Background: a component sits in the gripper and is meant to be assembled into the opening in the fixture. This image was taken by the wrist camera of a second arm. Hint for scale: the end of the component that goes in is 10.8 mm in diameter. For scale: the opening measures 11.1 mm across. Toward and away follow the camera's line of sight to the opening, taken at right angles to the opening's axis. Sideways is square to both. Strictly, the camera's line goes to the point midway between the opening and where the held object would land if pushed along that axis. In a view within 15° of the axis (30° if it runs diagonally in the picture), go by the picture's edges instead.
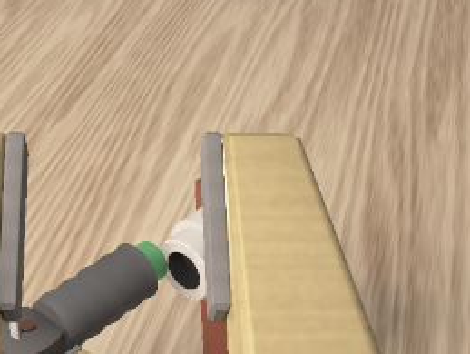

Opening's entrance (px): (183, 270)
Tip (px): (153, 259)
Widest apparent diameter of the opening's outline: 43 px
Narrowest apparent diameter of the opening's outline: 25 px
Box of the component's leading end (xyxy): [139, 241, 167, 276]
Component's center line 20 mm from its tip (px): (96, 297)
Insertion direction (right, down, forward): [0.69, -0.38, 0.62]
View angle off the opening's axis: 54.0°
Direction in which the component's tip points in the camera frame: [0.72, -0.37, 0.58]
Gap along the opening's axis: 5 mm
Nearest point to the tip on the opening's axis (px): (171, 280)
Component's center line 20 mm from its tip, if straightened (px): (99, 298)
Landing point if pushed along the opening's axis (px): (165, 250)
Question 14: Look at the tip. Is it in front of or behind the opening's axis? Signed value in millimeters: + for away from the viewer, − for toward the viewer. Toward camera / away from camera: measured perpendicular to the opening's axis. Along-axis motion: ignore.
1
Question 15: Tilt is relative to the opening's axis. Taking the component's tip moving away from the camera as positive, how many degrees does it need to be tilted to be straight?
2.1°
